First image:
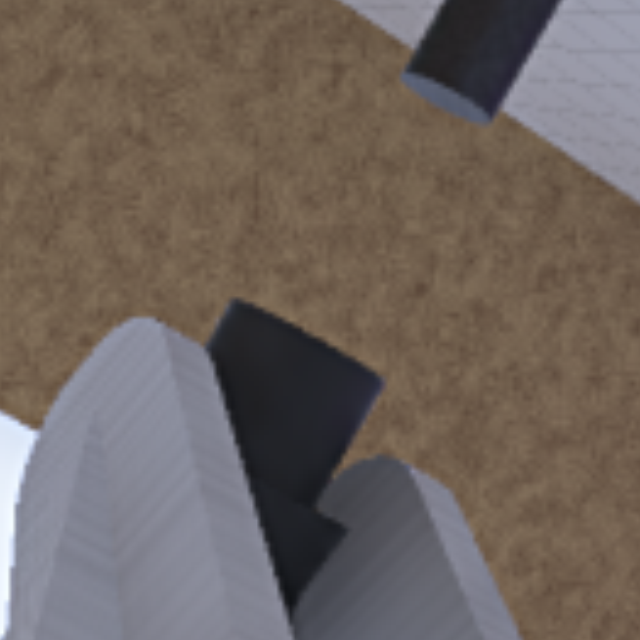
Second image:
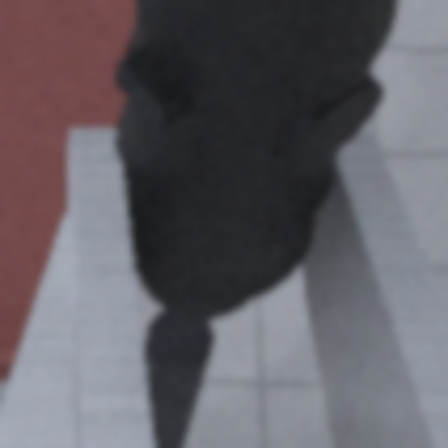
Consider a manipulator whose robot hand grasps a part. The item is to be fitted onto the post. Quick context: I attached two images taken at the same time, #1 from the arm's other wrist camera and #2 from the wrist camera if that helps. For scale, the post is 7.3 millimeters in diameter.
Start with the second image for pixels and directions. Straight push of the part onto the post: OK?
Yes. It's lined up and straight, so slide it straight on.
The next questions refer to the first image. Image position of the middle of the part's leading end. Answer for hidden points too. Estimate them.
(309, 338)
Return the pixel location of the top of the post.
(445, 99)
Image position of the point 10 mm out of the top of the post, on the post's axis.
(375, 223)
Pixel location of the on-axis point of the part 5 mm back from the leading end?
(274, 399)
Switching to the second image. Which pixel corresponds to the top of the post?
(180, 337)
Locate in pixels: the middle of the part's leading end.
(199, 259)
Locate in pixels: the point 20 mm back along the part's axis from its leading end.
(223, 158)
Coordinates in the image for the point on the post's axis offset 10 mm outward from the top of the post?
(189, 299)
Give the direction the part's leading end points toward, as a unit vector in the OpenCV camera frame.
[0.00, 0.45, 0.90]
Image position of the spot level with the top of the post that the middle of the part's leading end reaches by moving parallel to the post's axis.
(180, 337)
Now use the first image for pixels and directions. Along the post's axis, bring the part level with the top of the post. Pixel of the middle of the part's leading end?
(445, 99)
